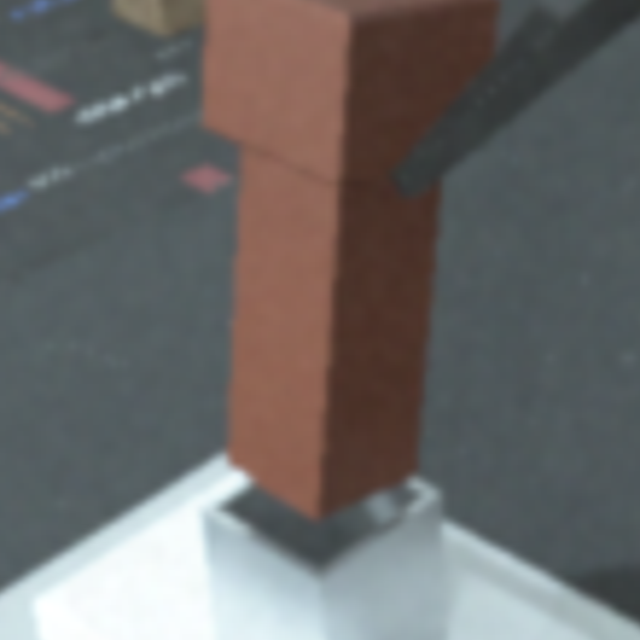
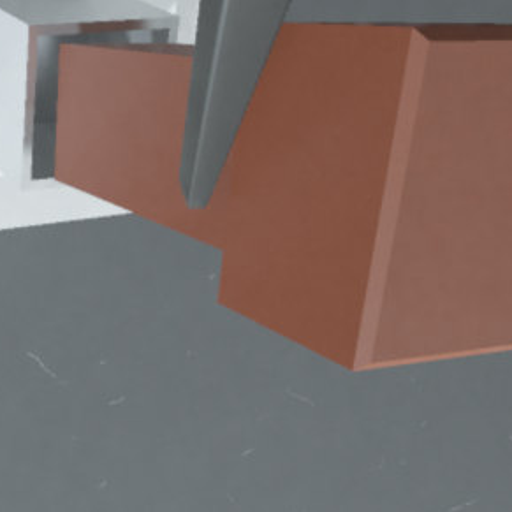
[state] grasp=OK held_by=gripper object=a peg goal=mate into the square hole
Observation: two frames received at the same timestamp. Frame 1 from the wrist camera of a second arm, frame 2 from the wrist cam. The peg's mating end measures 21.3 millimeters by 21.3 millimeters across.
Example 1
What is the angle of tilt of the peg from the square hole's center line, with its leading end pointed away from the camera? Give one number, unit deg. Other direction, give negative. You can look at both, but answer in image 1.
-7.6

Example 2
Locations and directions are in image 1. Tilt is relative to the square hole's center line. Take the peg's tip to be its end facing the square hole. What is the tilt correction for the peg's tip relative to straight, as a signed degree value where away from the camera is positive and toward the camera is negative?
+7.6°

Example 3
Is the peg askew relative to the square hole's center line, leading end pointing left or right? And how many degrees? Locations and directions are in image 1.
Left, 7.1°

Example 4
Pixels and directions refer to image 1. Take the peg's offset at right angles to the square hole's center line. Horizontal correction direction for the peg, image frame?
left

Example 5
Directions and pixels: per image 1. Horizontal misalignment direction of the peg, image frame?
right

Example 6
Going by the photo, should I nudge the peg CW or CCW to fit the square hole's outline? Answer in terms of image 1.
Nudge it 2.9° CCW.

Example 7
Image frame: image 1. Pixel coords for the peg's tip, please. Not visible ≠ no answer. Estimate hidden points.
(322, 472)

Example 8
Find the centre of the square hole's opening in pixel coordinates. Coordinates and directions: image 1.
(320, 500)

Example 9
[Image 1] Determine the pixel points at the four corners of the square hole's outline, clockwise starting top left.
(214, 507), (321, 438), (426, 494), (320, 570)

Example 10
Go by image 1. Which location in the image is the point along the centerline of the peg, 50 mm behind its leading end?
(342, 179)

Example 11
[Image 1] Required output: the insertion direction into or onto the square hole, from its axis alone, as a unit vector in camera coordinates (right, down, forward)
[0.00, 0.86, 0.50]

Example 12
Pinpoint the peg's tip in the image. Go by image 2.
(116, 112)

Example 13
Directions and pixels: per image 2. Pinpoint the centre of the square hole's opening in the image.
(98, 105)

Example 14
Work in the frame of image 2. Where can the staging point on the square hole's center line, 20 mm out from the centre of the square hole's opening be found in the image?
(156, 142)

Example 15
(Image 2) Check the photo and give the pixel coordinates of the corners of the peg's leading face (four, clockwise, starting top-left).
(59, 43), (178, 43), (167, 174), (54, 180)

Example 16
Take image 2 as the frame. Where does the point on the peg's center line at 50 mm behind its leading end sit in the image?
(306, 155)

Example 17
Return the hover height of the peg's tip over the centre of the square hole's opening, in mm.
5.6 mm

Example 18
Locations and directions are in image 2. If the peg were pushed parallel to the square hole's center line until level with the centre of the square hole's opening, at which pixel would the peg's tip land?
(100, 102)

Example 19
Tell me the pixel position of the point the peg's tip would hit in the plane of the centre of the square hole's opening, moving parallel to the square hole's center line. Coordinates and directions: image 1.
(324, 500)
